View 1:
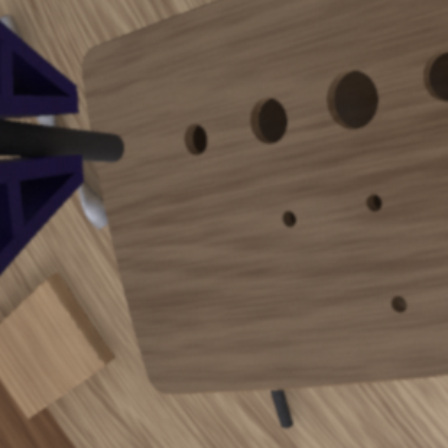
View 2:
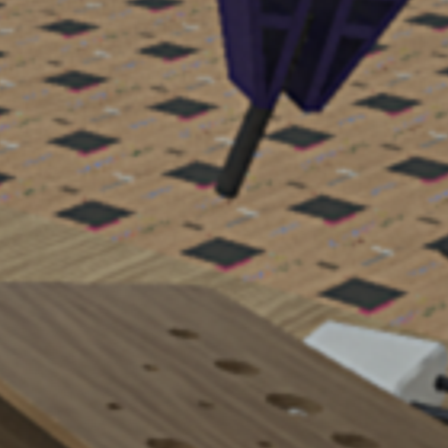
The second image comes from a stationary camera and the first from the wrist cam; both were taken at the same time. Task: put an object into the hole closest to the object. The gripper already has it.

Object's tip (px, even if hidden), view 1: [114, 148]
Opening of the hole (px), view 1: [195, 139]
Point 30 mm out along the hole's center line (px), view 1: [95, 148]
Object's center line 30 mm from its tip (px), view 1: [11, 138]
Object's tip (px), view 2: [224, 194]
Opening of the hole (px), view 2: [184, 334]
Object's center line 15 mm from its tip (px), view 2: [253, 127]
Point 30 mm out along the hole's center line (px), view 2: [212, 189]
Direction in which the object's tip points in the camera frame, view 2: [-0.35, 0.80, 0.48]
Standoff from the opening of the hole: 31 mm
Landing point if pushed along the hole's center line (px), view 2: [195, 343]
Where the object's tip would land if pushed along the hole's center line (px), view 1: [216, 138]
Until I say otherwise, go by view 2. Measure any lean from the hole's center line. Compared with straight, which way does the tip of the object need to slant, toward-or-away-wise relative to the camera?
Toward the camera
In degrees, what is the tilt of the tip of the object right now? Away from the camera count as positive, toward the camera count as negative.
+11°
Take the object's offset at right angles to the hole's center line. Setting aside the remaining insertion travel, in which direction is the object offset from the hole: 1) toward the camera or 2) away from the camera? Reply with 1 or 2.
1
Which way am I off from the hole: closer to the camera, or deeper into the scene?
Closer to the camera.
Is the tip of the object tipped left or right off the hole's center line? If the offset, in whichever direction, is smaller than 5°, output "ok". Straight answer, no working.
Left
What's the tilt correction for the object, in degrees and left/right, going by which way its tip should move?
11° right
